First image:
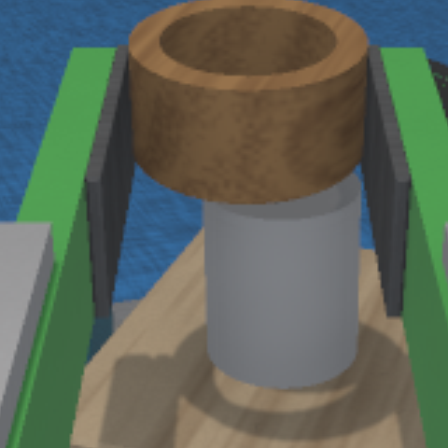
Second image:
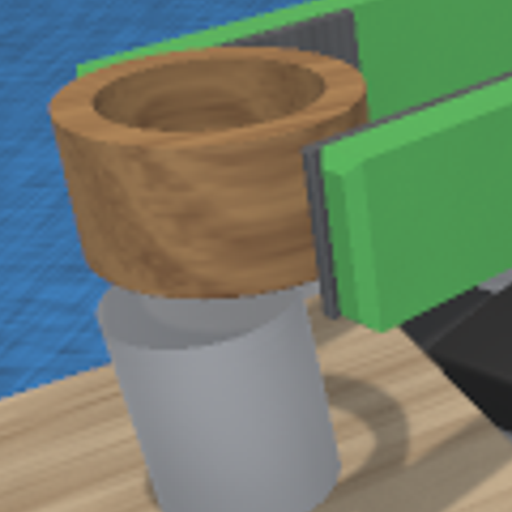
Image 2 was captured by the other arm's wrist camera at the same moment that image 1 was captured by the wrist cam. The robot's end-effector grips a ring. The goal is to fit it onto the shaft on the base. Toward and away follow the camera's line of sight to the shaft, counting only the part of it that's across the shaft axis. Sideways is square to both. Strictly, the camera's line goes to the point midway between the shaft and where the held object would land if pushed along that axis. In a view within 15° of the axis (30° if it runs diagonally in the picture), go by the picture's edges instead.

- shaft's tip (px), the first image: (281, 184)
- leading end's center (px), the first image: (248, 146)
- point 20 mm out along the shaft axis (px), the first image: (281, 64)
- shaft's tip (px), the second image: (199, 294)
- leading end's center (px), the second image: (235, 235)
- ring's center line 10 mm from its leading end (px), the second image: (222, 157)
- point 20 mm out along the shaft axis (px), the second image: (158, 146)
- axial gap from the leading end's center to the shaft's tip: 8 mm
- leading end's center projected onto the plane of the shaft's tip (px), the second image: (250, 294)
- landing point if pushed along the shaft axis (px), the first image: (248, 195)
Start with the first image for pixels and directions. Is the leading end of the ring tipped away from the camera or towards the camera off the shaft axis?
away
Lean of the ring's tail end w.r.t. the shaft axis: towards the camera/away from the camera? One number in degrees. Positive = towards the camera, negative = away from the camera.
+5
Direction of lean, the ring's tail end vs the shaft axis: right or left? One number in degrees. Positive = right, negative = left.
+1
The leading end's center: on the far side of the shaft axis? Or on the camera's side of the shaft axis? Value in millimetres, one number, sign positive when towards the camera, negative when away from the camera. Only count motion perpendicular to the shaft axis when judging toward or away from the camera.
+4
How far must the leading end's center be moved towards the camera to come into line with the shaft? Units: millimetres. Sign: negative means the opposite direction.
-4
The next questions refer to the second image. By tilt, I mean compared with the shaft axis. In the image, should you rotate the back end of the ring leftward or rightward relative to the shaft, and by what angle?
Leftward, 4°
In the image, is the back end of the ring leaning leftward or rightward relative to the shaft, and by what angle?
Rightward, 4°
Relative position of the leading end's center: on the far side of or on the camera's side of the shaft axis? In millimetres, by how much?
2 mm to the camera's side
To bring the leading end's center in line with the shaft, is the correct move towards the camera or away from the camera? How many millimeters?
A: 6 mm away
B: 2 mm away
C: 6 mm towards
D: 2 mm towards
B
